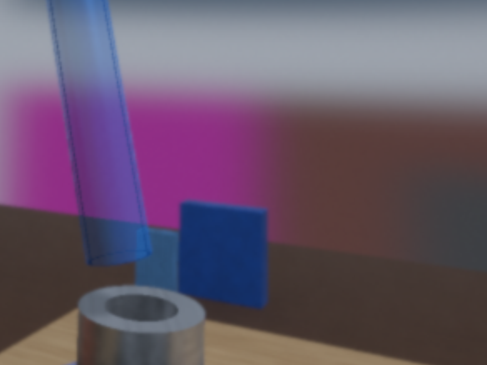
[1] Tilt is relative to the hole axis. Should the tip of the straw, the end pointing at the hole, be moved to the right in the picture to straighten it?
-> No
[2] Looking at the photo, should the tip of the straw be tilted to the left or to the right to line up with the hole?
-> To the left.
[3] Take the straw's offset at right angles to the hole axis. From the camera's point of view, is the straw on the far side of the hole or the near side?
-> The near side
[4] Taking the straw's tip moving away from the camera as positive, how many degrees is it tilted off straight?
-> -6°
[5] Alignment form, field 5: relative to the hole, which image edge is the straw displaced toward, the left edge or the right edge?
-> Left edge
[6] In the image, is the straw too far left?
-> Yes
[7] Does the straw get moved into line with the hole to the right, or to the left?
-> right
